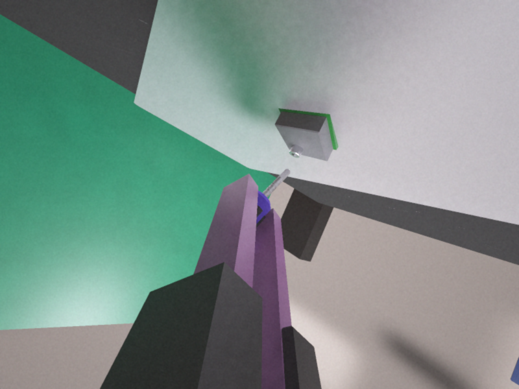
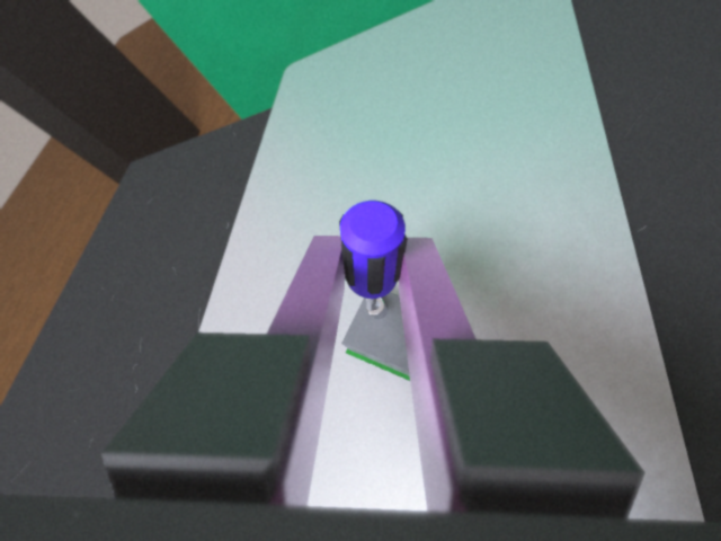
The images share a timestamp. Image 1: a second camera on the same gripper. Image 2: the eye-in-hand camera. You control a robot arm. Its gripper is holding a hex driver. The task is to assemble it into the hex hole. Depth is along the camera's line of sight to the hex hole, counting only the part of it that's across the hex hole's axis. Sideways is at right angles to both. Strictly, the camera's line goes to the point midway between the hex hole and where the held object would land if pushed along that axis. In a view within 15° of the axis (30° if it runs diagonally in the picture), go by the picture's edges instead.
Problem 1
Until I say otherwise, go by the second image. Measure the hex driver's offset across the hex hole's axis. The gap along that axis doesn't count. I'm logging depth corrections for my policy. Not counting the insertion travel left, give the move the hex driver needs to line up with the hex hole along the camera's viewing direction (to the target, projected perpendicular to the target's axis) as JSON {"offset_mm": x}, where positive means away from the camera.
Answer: {"offset_mm": 9.6}
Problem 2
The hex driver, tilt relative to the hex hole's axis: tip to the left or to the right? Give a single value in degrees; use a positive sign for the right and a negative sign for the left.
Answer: -15
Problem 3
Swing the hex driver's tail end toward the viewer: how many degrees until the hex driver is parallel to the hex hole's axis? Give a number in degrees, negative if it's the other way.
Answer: -15
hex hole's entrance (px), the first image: (294, 155)
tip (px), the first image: (288, 170)
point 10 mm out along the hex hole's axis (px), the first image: (289, 165)
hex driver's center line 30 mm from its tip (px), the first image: (264, 195)
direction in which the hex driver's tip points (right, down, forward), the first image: [0.66, -0.68, 0.33]
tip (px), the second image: (371, 306)
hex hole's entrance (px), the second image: (375, 305)
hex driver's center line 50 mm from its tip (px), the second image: (372, 256)
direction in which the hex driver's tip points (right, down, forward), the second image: [0.02, 0.45, 0.89]
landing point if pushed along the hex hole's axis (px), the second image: (383, 319)
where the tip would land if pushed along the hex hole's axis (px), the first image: (297, 151)
